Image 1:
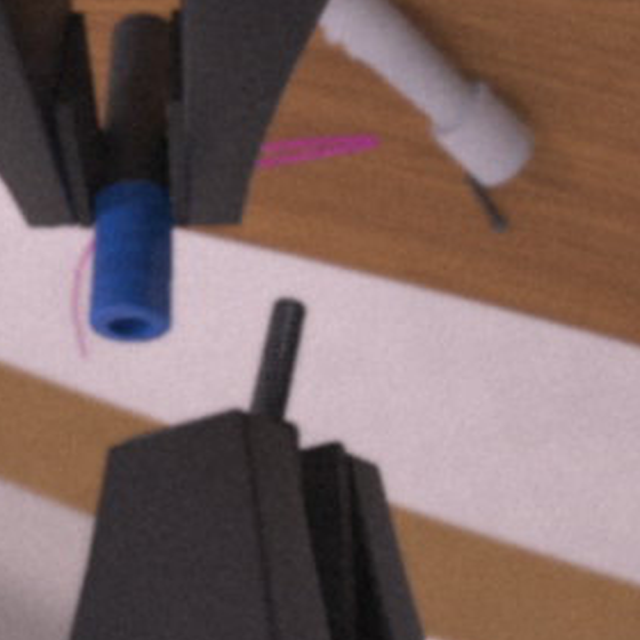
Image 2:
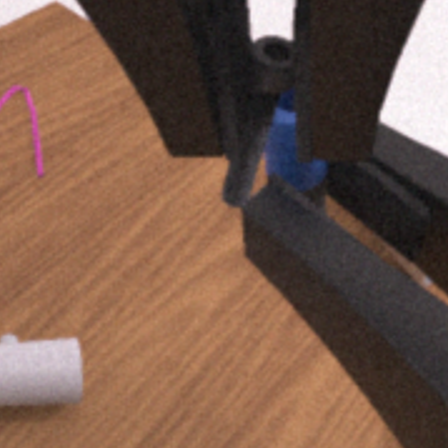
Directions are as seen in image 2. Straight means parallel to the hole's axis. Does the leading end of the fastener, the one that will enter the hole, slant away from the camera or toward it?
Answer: toward
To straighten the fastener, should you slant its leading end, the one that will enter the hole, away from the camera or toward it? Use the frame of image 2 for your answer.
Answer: away
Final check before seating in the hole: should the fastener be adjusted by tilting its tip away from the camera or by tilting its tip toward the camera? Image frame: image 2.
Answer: It should be adjusted by tilting its tip 3° away from the camera.
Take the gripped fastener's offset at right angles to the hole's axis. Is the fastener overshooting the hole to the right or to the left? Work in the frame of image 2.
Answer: left
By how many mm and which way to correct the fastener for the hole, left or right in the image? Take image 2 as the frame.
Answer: 9.5 mm right
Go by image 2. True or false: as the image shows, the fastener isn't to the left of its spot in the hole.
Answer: False
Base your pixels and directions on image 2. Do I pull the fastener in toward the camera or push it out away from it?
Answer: Push it out away from the camera, 16.8 mm.
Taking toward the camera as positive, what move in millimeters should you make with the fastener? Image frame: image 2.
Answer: -16.8 mm
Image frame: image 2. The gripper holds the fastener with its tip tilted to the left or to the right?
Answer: The tip is tilted to the left.
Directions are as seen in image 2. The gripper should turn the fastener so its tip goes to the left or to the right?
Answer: So the tip goes to the right.
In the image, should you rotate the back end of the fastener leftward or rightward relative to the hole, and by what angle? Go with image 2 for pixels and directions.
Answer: Leftward, 15°
